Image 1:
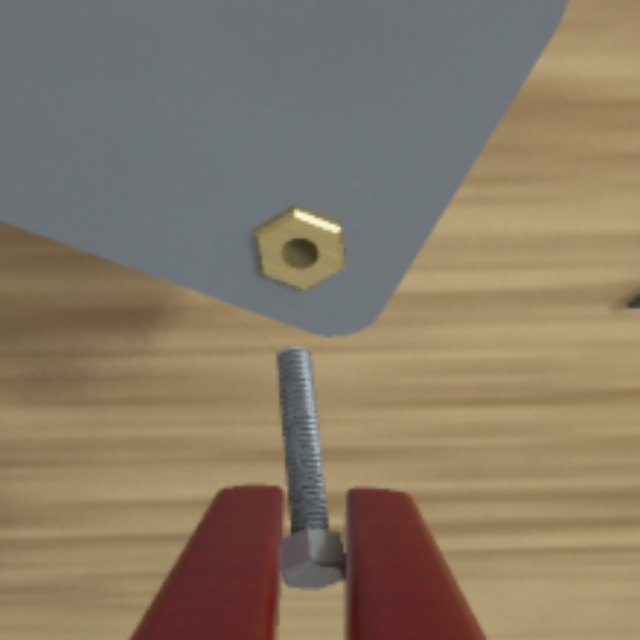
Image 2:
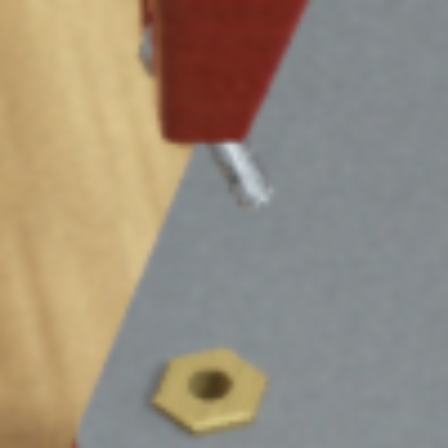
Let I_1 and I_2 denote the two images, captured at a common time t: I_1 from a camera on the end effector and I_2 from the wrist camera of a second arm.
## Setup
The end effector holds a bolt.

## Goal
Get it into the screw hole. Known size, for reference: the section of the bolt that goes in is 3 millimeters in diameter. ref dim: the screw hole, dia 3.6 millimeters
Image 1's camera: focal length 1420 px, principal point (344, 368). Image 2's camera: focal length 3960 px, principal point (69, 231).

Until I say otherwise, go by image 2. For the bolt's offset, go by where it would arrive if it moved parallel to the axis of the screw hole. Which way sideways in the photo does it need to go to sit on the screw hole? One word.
left

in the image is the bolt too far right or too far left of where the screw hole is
too far right

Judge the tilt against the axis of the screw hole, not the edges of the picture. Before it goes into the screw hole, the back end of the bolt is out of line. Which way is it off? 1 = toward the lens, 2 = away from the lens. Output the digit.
1

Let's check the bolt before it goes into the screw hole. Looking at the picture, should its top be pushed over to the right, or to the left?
Right

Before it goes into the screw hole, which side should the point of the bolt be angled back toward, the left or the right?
It should be angled back toward the left.

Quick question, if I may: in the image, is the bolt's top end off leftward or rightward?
It is off 17° leftward.
